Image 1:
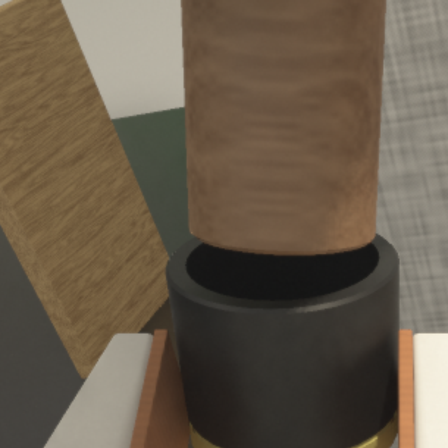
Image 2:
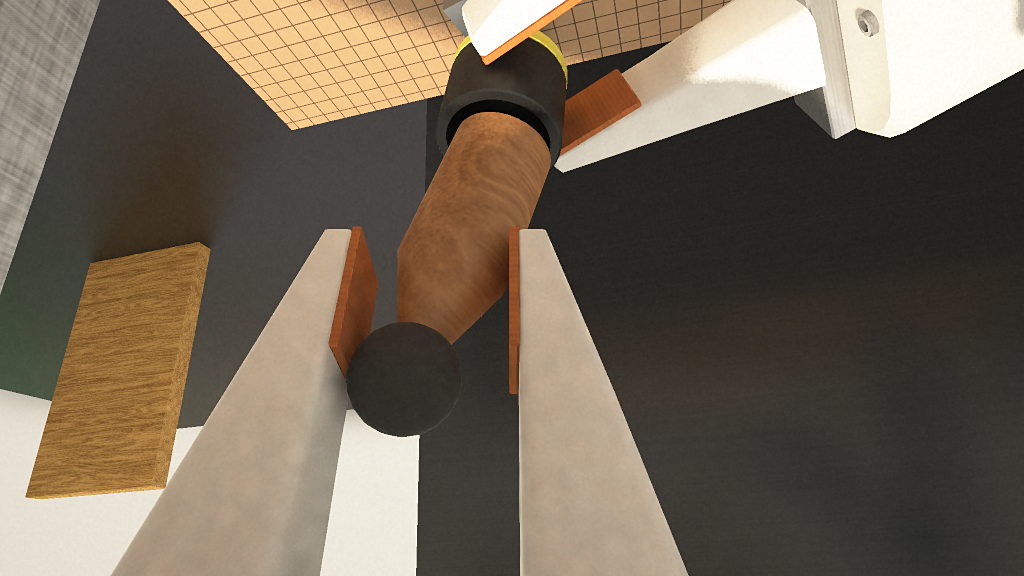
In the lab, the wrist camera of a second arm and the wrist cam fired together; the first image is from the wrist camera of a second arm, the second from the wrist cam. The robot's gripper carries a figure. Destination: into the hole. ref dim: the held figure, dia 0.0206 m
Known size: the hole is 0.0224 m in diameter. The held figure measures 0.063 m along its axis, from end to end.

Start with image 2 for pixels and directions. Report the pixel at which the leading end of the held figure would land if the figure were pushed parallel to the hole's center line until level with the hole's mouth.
[505, 138]
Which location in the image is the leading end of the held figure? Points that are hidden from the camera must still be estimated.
[503, 150]
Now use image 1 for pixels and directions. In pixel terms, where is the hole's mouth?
[283, 257]
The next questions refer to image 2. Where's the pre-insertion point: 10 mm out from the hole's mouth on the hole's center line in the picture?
[492, 176]
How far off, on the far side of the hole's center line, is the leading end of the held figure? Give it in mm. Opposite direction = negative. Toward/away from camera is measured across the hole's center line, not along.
-1.8
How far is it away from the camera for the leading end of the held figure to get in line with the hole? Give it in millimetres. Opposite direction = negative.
1.8
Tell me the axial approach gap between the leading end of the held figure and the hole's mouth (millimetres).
3.7
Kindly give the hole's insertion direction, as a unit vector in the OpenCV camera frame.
[0.11, -0.82, 0.57]
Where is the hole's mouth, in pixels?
[498, 143]
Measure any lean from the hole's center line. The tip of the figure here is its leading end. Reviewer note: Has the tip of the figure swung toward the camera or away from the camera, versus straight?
The tip has swung 4° toward the camera.
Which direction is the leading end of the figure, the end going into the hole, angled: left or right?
right
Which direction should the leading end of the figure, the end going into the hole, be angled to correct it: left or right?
left
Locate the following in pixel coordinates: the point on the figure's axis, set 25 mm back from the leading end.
[463, 243]
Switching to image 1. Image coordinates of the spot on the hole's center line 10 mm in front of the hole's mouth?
[277, 173]
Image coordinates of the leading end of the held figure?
[283, 235]
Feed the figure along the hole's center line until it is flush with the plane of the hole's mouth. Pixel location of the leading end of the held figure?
[285, 265]
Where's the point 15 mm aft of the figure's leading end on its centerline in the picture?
[284, 92]
